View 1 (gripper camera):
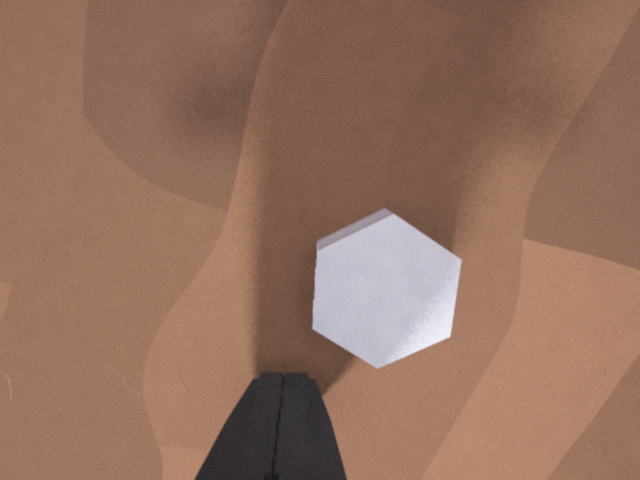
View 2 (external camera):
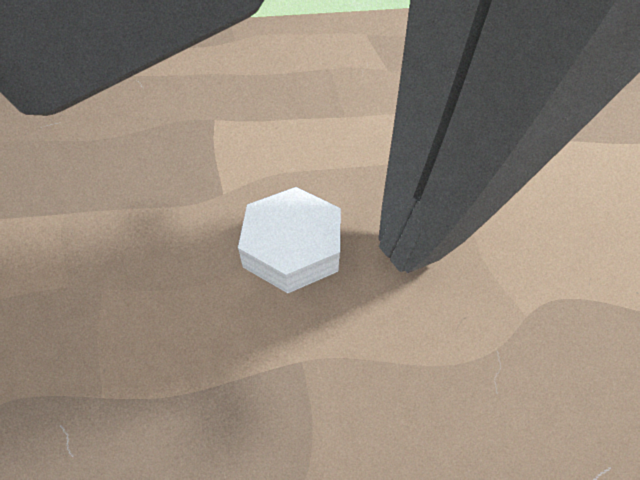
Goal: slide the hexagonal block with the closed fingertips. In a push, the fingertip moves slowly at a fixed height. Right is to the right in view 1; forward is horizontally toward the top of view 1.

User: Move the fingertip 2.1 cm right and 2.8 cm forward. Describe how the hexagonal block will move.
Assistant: It slides along with almost no turn.
